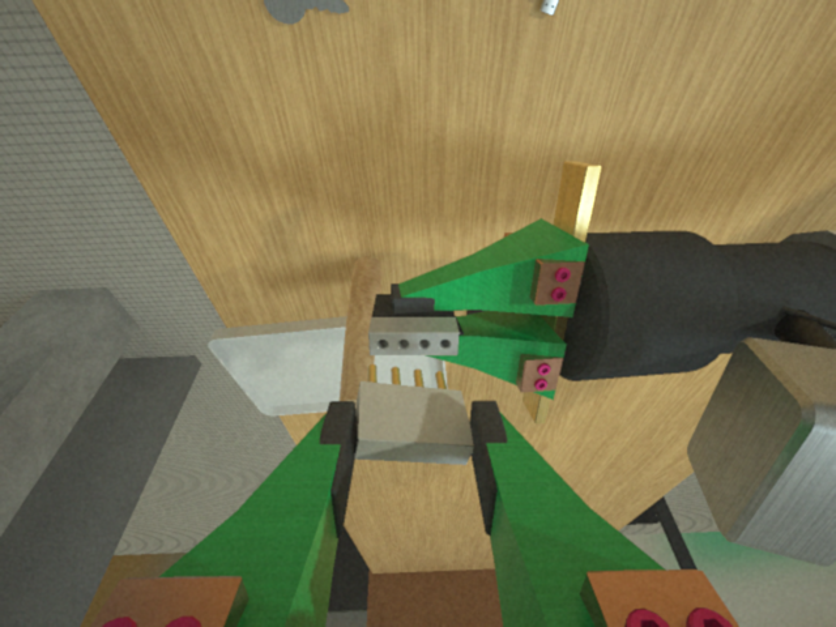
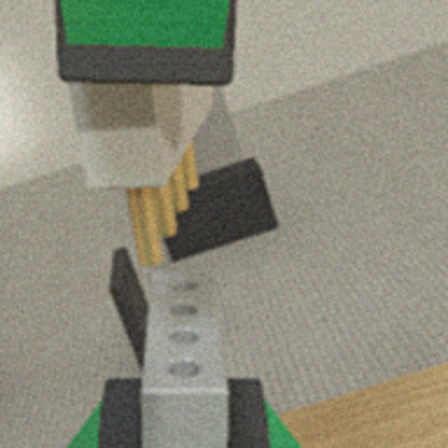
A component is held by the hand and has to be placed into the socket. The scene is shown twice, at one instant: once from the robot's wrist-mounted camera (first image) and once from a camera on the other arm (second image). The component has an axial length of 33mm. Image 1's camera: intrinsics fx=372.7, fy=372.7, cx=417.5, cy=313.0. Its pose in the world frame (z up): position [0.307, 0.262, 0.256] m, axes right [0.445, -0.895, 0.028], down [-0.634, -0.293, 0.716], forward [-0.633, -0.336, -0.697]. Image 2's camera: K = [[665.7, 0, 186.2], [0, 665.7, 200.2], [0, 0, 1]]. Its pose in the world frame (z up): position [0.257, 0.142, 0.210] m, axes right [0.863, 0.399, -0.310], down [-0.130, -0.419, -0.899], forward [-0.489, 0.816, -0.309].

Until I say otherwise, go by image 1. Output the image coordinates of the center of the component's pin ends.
[406, 370]

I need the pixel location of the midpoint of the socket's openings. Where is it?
[413, 344]

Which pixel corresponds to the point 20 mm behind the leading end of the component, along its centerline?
[411, 415]

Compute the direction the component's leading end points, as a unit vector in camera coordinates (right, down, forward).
[-0.10, -0.56, 0.82]

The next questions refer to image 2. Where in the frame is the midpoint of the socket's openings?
[183, 320]

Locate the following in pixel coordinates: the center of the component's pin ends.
[171, 218]

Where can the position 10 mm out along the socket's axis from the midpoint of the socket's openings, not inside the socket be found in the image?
[184, 255]

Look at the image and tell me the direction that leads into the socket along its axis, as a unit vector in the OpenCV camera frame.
[0.00, 0.95, 0.31]

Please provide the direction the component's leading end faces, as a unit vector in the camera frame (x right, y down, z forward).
[0.12, 0.91, 0.39]

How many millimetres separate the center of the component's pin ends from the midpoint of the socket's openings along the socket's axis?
14 mm

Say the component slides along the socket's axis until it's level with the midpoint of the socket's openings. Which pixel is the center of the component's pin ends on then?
[172, 311]

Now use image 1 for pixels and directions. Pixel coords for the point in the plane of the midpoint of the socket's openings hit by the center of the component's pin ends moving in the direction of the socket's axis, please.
[406, 348]

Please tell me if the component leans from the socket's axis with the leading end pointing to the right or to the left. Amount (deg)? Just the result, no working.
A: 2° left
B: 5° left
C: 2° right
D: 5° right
B

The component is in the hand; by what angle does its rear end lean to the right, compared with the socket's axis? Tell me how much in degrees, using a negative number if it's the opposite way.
+5

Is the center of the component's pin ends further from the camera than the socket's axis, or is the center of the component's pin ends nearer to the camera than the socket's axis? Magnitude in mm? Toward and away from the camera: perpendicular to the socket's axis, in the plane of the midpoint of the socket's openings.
further, 2 mm

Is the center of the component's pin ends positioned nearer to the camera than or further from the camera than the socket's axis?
further

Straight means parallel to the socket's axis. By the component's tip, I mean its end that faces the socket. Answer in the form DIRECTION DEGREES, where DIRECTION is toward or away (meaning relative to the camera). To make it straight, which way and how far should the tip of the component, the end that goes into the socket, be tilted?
away 7

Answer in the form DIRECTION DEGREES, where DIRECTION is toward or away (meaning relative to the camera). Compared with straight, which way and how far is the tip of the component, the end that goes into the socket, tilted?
toward 7

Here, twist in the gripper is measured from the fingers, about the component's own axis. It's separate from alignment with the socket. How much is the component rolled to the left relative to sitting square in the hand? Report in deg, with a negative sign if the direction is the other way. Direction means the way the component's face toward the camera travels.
-13

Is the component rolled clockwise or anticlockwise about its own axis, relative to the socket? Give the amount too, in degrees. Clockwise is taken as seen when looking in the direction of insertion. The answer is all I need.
clockwise, 12°

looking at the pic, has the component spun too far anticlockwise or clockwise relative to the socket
clockwise

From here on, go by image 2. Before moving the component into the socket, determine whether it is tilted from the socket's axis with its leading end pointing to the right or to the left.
right
